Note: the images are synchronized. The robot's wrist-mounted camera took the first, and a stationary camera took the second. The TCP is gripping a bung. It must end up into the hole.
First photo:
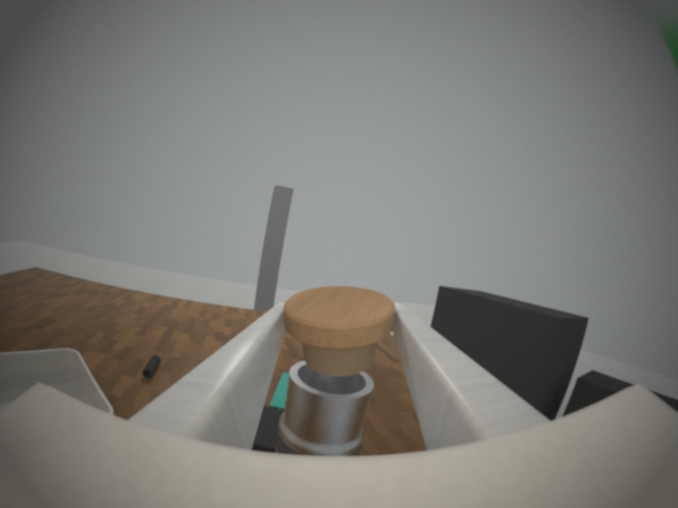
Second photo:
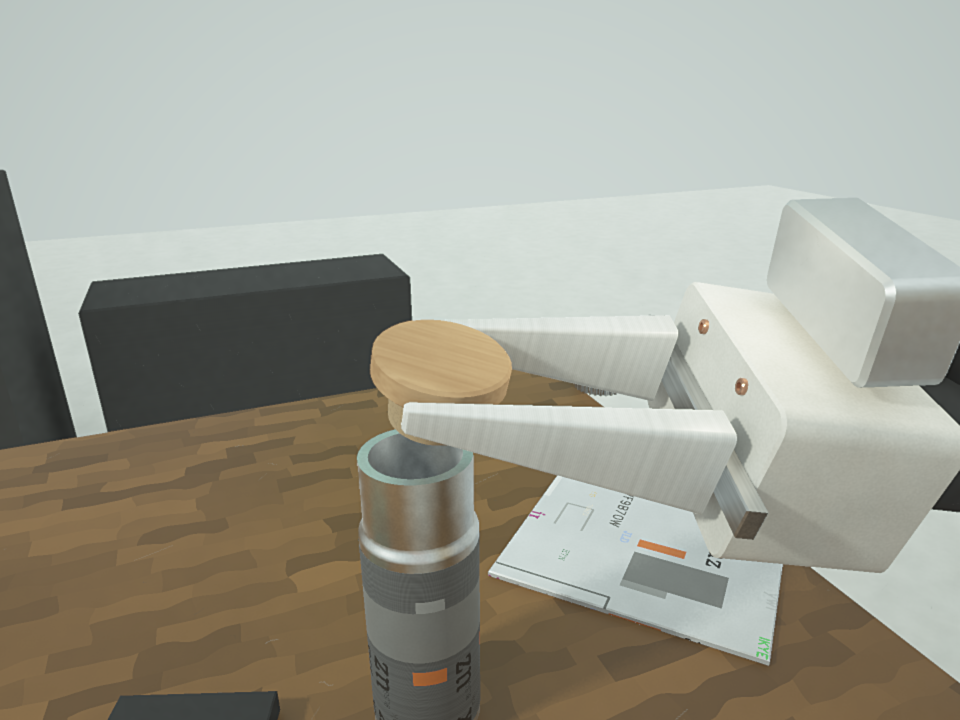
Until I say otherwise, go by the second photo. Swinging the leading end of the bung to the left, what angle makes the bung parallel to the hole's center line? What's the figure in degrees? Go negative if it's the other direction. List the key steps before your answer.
Leading end at (432, 417)
20 mm back along its center line: (441, 363)
If it were straight, that would be at (430, 357)
The difference has a component of 10.8 px to the right
At about 3.34 px/mm, that's 10.8 / 3.34 = 3.2 mm
Its top leans asin(3.2 / 20) = 9° that way, so its leading end points to the left
Final answer: -9
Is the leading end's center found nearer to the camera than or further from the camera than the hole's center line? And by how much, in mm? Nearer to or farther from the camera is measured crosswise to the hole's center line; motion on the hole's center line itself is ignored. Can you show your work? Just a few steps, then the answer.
The second photo: leading end at (432, 417), hole at (415, 453)
The first photo: leading end at (339, 356), hole at (331, 377)
Let g be the gap along the axis, d the offset away from the second photo's camera, and s the offset to the right in the second photo
s ≈ 5.8 mm
In the second photo it looks 11.1 mm out along the axis: 0.87 g + 0.5 d - 0.01 s = 11.1
In the first photo it looks 1.3 mm across the axis (right is positive): 0.99 d + 0.11 s = 1.3
Solving: g = 12.4 mm, d = 0.7 mm
Final answer: further, 0.7 mm
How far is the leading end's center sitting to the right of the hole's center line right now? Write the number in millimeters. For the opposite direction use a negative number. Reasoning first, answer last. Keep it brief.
Leading end at (432, 417), hole at (415, 453)
Gap along the axis ≈ 12.5 mm
Pushed straight in, it lands at (433, 451)
Its miss has a component of 18.4 px to the right
Scale that way ≈ 3.14 px/mm
Offset = 18.4 / 3.14 = 5.9 mm
Final answer: 5.9
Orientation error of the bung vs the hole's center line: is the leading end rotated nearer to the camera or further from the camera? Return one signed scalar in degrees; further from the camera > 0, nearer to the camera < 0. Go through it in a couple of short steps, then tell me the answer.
If it were straight, the bung would be seen about 63° from end-on
It's seen about 53° from end-on
Its top leans 63 - 53 = 10° nearer to the camera, so its leading end points further from the camera
Final answer: 10
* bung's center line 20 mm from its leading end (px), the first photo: (339, 311)
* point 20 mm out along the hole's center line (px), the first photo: (340, 334)
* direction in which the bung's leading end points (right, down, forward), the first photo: [0.00, 0.98, 0.19]
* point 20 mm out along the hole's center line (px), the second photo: (412, 397)
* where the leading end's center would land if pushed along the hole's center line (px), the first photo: (333, 383)
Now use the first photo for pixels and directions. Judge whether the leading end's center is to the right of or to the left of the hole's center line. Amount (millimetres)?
right, 1.3 mm
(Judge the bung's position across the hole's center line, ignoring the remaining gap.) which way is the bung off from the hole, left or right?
right
